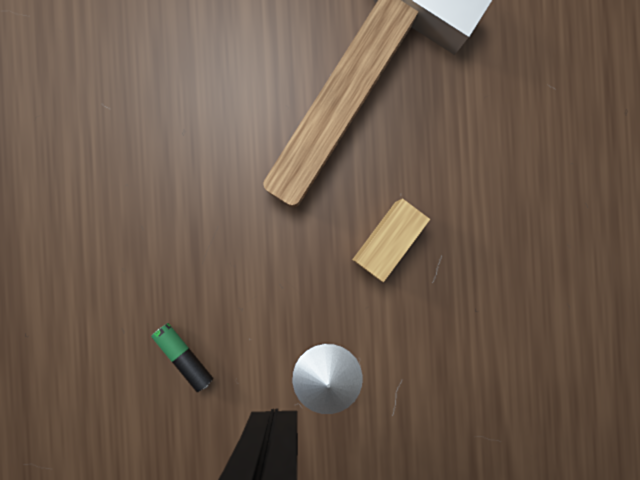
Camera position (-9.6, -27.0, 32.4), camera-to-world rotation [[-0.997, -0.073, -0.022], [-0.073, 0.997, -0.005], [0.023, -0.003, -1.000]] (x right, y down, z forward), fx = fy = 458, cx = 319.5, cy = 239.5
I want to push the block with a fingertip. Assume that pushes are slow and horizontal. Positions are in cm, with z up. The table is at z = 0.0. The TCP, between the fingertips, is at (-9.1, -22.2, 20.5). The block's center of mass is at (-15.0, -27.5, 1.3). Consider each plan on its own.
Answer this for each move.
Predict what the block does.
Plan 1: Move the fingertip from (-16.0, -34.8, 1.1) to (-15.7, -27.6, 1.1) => It slides, and turns clockwise by about 10° (seen from above).
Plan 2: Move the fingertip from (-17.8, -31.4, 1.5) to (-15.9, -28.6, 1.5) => It slides along with almost no turn.
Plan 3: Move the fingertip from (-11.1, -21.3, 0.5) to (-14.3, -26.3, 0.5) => It slides along with almost no turn.
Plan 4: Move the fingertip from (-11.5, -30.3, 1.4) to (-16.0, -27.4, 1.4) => It slides, and turns clockwise by about 45° (seen from above).
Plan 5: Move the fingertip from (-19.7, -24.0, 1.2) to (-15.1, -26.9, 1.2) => It slides, and turns clockwise by about 25° (seen from above).
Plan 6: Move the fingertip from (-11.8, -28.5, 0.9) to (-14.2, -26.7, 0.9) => It slides, and turns counterclockwise by about 30° (seen from above).
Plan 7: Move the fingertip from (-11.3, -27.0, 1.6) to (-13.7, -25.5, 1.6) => It slides, and turns counterclockwise by about 25° (seen from above).
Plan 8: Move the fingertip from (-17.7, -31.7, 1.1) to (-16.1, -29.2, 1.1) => It slides along with almost no turn.
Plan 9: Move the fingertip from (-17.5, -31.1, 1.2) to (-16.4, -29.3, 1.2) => It slides along with almost no turn.
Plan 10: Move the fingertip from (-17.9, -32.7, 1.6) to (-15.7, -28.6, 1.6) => It slides along with almost no turn.
